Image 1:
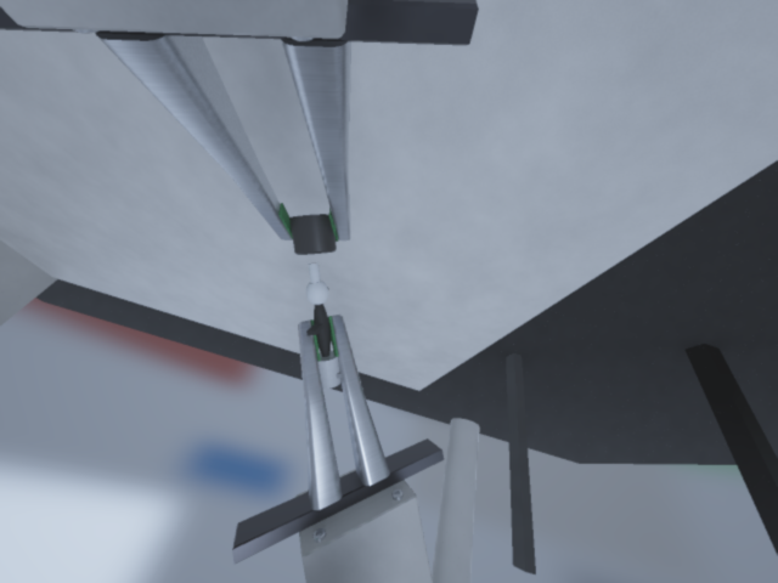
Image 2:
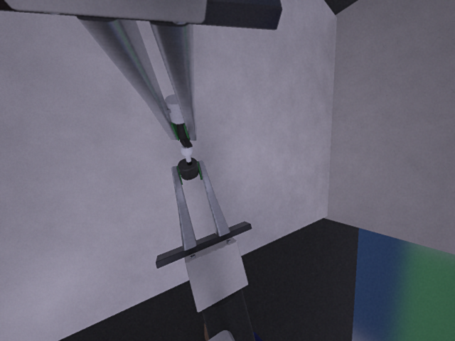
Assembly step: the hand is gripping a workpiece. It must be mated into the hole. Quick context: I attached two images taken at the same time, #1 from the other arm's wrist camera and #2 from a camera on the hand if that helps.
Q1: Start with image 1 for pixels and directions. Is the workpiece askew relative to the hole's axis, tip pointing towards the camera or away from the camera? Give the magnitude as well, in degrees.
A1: 0°
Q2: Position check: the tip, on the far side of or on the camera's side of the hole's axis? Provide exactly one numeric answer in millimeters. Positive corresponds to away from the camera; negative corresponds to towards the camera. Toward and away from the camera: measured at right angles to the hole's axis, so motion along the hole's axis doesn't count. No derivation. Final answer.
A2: 0
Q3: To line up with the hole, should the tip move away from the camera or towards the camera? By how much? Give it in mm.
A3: 0 mm
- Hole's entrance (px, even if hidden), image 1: (312,253)
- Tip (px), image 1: (313,263)
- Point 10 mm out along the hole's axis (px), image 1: (315,275)
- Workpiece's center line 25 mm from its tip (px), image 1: (320,316)
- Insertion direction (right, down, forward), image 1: [-0.08, -0.98, -0.20]
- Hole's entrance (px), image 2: (189,163)
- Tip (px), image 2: (188,160)
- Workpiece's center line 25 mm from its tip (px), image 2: (184,139)
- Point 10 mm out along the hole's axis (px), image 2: (187,156)
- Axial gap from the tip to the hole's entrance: 4 mm
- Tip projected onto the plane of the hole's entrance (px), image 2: (189,163)
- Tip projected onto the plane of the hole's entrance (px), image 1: (312,253)
